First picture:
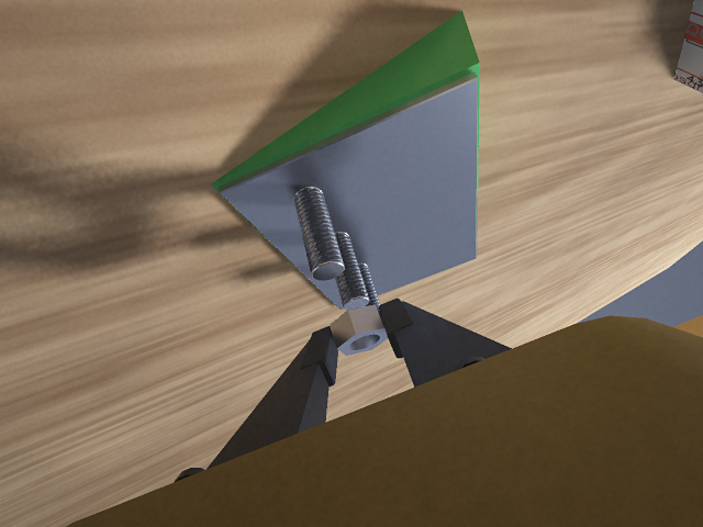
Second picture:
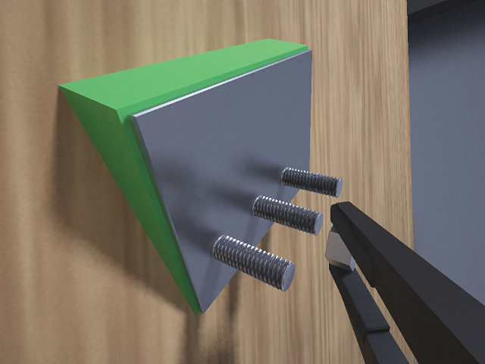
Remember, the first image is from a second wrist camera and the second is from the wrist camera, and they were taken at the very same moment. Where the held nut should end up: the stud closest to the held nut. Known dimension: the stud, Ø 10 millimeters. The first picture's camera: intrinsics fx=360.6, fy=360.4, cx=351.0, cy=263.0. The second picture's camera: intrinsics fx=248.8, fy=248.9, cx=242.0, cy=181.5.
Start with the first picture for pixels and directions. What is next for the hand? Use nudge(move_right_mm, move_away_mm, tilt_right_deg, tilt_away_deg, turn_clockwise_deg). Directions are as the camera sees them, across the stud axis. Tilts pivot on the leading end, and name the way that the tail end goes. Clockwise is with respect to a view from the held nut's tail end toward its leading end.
nudge(1.5, 5.1, -3, 3, 0)
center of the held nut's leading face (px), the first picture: x=356, y=319
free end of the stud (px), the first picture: x=356, y=304
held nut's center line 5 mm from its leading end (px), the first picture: x=361, y=332
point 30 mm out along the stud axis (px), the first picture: x=381, y=390
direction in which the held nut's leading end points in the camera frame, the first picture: [-0.30, -0.79, 0.54]
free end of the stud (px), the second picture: x=319, y=224
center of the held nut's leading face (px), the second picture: x=333, y=239
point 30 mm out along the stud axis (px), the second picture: x=407, y=250
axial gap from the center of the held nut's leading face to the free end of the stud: 7.1 mm
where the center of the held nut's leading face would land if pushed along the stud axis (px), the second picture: x=314, y=233
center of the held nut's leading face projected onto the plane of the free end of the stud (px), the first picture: x=350, y=300
